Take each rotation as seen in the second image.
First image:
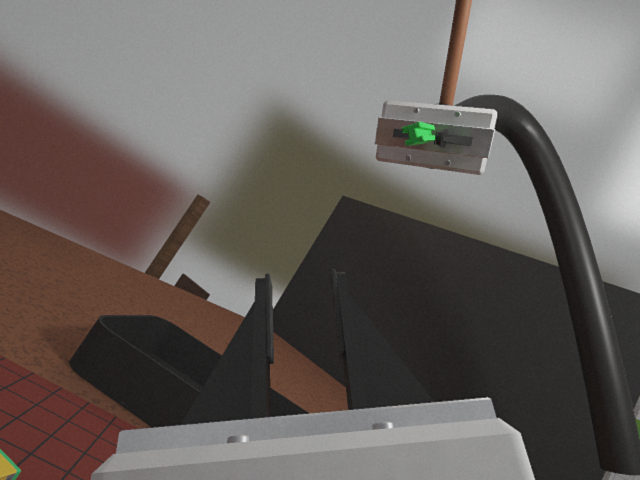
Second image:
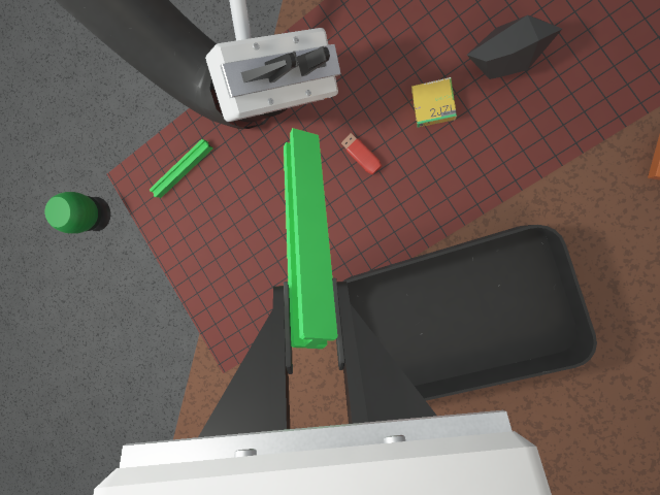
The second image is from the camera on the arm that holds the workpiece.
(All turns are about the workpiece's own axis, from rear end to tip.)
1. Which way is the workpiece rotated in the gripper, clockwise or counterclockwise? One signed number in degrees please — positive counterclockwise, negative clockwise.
-23

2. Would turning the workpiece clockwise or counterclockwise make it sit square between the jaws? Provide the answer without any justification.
counterclockwise
